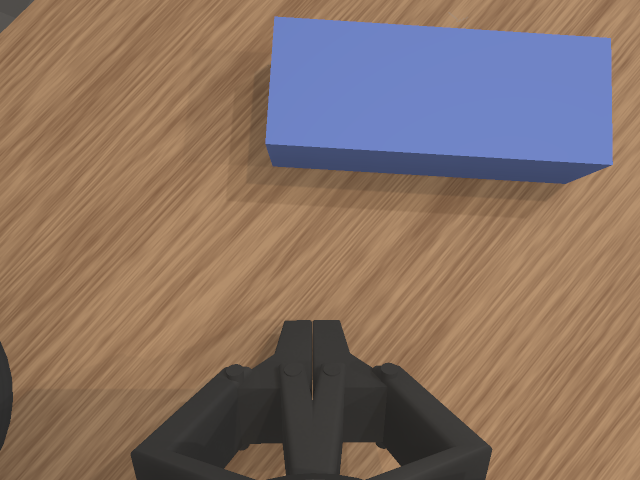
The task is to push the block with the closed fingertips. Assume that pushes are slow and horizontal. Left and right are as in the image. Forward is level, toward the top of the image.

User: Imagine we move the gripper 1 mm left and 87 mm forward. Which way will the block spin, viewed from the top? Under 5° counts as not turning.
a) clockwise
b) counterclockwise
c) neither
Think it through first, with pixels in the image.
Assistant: The push goes from (312, 345) to (310, 91).
In the image, it goes mostly up.
The center of mass is at (430, 106). Projected to the push's height, it's at (425, 114).
The push's line passes left of the center of mass.
Pushing up, left of the center of mass, turns it clockwise.
Answer: a
